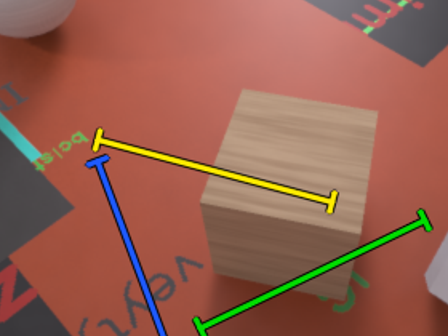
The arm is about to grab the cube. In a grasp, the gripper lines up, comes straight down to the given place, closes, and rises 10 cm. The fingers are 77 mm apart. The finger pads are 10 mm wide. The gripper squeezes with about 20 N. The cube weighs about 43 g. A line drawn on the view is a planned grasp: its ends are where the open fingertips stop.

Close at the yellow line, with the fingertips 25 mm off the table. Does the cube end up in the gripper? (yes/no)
no
